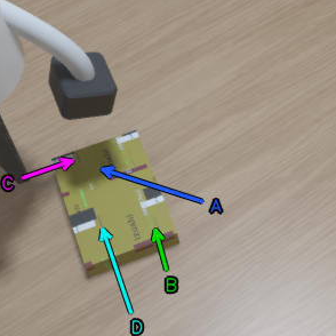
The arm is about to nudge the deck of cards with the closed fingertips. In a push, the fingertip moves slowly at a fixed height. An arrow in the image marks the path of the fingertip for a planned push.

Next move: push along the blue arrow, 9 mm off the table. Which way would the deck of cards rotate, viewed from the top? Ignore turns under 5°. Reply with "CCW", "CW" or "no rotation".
CCW
